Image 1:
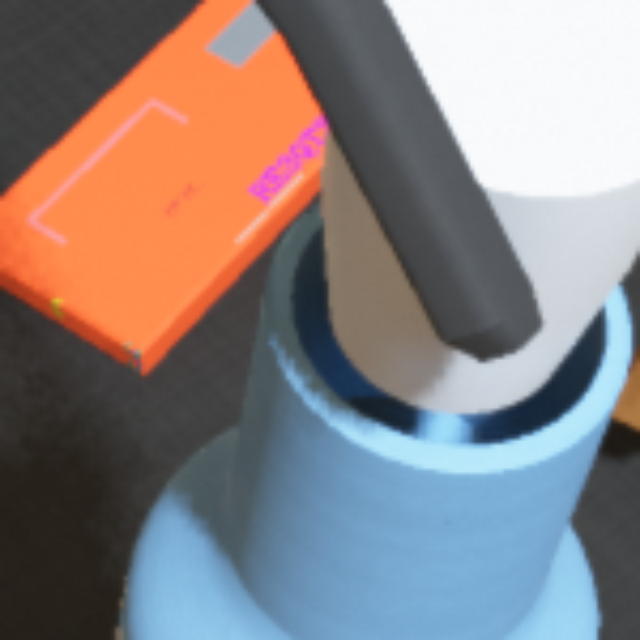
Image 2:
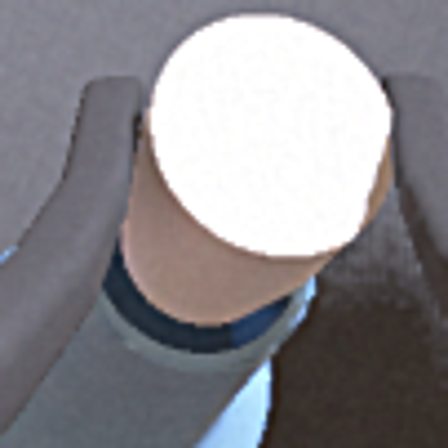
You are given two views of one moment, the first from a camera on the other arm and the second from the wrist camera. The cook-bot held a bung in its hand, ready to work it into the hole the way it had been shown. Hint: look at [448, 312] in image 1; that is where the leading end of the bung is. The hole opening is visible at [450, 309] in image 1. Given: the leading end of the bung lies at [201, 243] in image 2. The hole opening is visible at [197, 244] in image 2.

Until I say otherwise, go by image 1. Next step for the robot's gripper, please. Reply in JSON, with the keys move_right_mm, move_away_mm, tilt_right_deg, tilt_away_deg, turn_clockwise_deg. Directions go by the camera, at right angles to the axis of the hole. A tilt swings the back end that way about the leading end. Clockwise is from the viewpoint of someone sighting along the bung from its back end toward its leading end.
{"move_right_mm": 0.1, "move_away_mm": 0.3, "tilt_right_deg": 0, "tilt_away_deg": 0, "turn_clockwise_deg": 0}
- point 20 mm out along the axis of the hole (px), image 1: [517, 79]
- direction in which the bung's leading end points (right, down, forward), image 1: [-0.14, 0.62, 0.77]
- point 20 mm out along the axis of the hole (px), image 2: [262, 145]
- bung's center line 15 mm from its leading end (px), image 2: [249, 171]
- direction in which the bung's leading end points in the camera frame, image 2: [-0.26, 0.56, 0.79]
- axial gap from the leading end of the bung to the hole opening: 0.2 mm
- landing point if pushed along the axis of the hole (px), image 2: [201, 244]
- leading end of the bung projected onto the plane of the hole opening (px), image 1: [448, 313]
